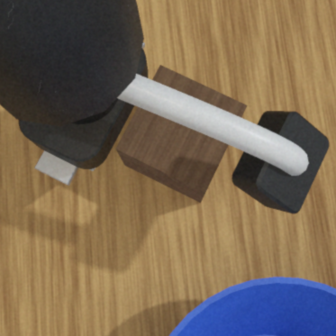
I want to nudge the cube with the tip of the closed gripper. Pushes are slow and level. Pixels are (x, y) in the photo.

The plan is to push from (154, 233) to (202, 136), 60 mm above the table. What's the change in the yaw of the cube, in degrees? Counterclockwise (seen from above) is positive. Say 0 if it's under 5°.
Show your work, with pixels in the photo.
In the photo, it goes mostly up.
The center of mass is at (181, 137). Projected to the push's height, it's at (182, 128).
The push's line passes right of the center of mass.
Pushing up, right of the center of mass, turns it counterclockwise.
Answer: 18
